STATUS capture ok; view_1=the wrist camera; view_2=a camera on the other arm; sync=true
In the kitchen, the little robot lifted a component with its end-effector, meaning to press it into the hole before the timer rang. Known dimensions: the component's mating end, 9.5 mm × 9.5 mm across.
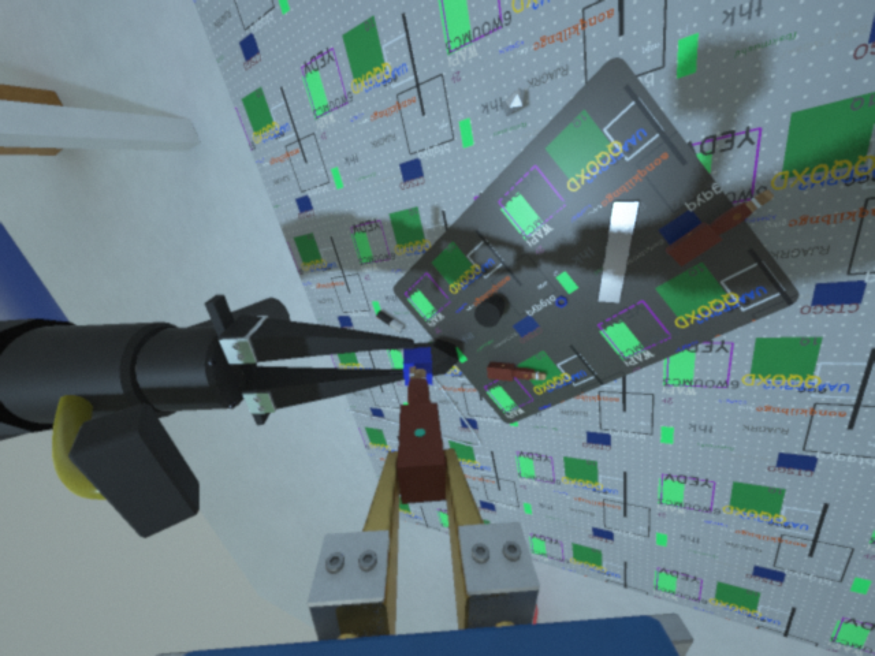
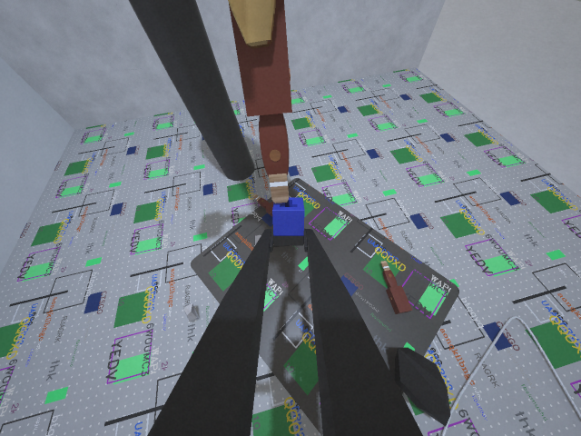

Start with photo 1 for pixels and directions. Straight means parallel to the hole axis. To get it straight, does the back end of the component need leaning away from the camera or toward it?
Away from the camera
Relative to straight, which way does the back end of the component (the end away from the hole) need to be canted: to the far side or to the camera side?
Far side
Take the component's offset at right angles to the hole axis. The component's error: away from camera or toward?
Toward the camera.
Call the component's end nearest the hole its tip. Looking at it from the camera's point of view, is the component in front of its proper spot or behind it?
front
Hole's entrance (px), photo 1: (418, 374)
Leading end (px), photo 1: (417, 371)
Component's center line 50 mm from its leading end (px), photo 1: (420, 426)
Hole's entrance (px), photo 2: (288, 203)
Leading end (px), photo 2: (281, 200)
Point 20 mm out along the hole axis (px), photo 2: (288, 169)
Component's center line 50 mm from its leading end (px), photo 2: (270, 103)
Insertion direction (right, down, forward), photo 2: [0.00, 0.88, 0.48]
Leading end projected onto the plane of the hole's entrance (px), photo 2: (281, 203)
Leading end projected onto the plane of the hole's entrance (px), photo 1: (417, 369)
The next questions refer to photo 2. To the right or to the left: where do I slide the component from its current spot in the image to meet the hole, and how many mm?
To the right, 4.2 mm
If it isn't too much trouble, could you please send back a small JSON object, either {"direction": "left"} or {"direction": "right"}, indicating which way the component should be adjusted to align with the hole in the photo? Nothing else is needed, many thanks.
{"direction": "right"}
